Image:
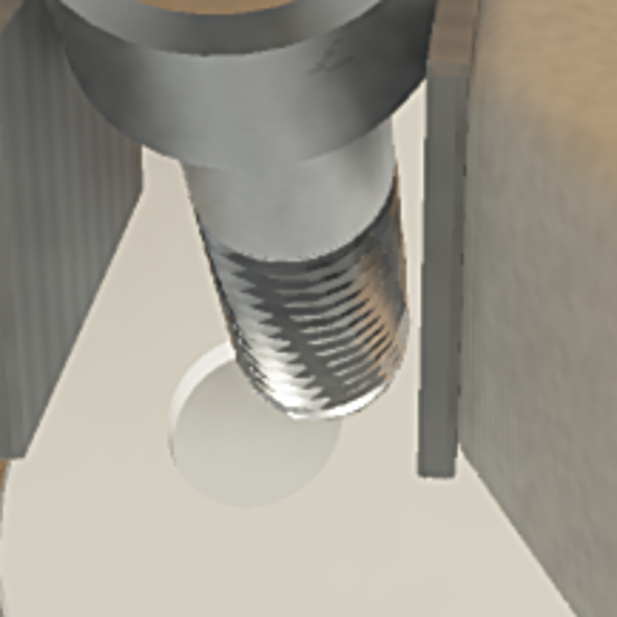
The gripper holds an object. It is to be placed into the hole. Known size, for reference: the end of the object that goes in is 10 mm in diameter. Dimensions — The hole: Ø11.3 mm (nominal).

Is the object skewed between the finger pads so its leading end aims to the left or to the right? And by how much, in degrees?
0°
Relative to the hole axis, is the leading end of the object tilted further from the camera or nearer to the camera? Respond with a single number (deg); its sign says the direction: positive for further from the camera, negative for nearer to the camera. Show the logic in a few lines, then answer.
Leading end at (323, 336)
30 mm back along its center line: (272, 63)
If it were straight, that would be at (275, 47)
The difference has a component of 15.2 px nearer to the camera
At about 19.72 px/mm, that's 15.2 / 19.72 = 0.8 mm
Its tail end leans asin(0.8 / 30) = 2° that way, so its leading end points further from the camera
Answer: 2
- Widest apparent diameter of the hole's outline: 182 px
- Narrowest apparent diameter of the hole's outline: 164 px
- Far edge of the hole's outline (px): (239, 338)
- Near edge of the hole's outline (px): (272, 503)
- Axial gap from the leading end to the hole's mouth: 16.8 mm
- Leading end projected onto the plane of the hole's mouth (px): (341, 443)
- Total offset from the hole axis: 6.0 mm
